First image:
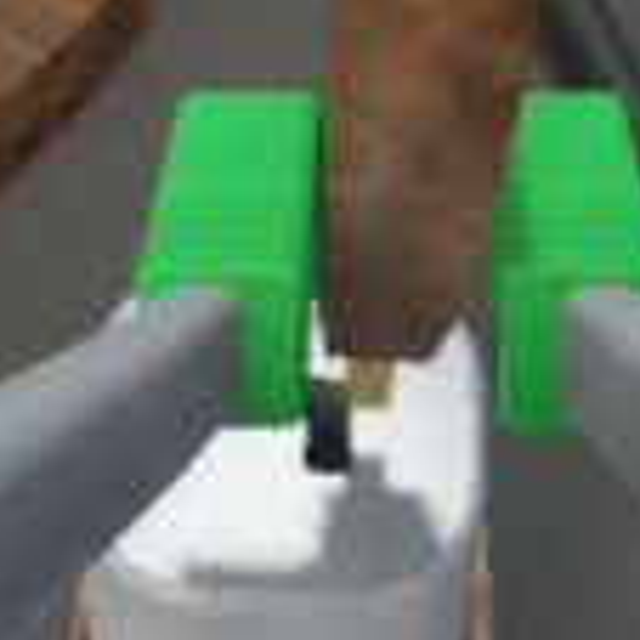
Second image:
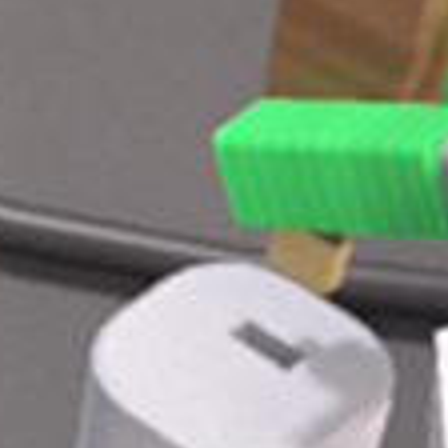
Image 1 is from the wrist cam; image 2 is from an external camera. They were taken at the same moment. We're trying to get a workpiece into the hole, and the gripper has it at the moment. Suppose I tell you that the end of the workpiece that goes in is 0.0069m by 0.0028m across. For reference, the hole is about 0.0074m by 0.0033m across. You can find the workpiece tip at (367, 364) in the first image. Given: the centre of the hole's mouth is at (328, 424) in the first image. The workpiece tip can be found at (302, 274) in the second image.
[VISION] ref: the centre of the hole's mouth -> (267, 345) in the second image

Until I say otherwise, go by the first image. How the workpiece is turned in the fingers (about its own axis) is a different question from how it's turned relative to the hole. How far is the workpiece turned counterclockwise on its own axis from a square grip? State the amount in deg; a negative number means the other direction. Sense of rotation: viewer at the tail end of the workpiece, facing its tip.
0
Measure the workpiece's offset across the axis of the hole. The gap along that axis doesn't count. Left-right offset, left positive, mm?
-2.3 mm
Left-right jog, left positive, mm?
2.3 mm
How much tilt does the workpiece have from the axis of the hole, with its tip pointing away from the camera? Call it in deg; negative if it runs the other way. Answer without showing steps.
0
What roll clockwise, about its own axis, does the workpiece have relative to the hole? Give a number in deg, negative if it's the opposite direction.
-1
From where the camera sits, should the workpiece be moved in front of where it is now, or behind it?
behind
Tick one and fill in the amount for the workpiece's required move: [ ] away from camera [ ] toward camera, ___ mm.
Away from camera, 0.7 mm
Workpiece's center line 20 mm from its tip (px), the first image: (399, 169)
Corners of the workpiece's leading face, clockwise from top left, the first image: (346, 316), (389, 319), (389, 414), (343, 411)
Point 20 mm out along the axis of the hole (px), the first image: (335, 241)
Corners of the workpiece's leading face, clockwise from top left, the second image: (264, 262), (281, 250), (339, 285), (322, 297)
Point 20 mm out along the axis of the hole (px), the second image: (303, 183)
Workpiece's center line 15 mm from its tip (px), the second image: (336, 146)
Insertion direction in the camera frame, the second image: [-0.15, 0.78, 0.61]
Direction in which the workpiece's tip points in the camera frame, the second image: [-0.19, 0.80, 0.57]
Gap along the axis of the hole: 8.2 mm
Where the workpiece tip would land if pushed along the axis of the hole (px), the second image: (287, 338)
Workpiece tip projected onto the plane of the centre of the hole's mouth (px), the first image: (362, 435)
